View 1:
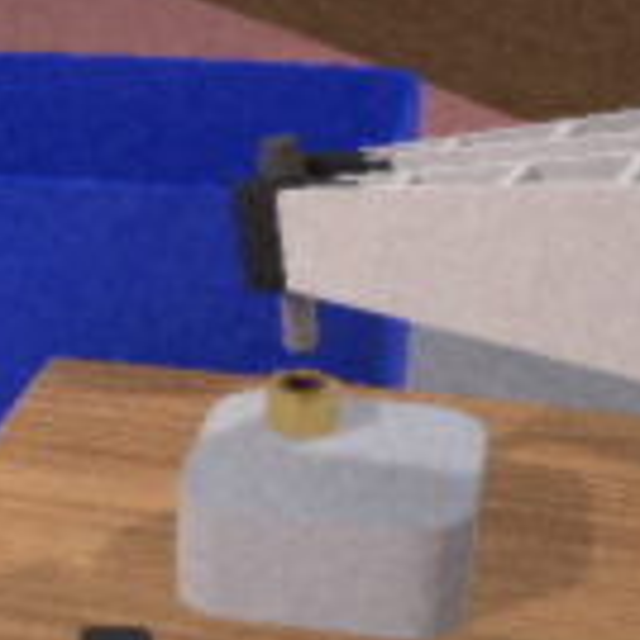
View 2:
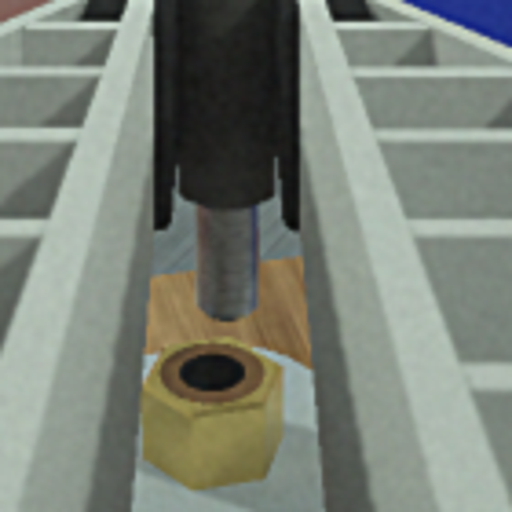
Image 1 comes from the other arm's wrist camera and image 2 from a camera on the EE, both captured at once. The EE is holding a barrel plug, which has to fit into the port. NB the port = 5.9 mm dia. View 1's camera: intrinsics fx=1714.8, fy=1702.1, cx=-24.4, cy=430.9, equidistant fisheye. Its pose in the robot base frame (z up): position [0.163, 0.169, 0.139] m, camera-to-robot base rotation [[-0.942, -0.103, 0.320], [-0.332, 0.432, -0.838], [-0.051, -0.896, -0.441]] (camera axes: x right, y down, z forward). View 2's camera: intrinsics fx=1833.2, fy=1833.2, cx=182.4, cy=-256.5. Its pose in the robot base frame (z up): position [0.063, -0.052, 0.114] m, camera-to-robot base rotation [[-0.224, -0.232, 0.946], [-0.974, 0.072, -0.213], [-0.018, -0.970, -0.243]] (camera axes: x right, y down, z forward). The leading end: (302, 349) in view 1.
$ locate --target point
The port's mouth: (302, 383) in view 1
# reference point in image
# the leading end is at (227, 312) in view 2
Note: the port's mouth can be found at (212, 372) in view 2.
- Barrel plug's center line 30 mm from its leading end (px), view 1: (281, 173)
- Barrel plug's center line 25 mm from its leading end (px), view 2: (226, 32)
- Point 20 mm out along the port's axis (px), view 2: (208, 164)
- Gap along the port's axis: 5 mm
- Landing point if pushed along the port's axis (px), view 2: (228, 367)
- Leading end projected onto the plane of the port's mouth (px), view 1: (301, 379)

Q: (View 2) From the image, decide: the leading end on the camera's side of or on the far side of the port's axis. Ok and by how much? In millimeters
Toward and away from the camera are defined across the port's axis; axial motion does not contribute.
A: Far side, 1 mm

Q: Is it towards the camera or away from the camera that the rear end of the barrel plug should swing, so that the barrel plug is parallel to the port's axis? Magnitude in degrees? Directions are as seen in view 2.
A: Towards, 8.4°

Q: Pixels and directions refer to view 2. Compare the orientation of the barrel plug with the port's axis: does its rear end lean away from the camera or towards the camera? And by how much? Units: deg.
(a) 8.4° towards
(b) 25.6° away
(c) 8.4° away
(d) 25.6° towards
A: c

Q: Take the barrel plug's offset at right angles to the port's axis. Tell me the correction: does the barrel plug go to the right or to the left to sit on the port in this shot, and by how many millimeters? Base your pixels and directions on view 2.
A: To the left, 1 millimeter

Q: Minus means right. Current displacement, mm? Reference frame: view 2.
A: -1 mm

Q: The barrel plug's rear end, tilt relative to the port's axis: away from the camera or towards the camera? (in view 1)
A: Away

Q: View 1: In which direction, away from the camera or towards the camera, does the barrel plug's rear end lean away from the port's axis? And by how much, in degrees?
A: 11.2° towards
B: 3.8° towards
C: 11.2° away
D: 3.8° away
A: D
